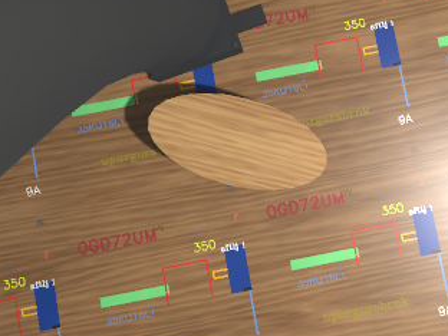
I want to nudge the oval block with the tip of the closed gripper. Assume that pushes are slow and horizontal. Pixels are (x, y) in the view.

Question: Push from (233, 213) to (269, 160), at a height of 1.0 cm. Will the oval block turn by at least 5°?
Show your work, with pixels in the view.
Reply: In the view, it goes mostly up.
The center of mass is at (240, 140).
The push's line passes right of the center of mass.
Pushing up, right of the center of mass, turns it counterclockwise.
Answer: Yes
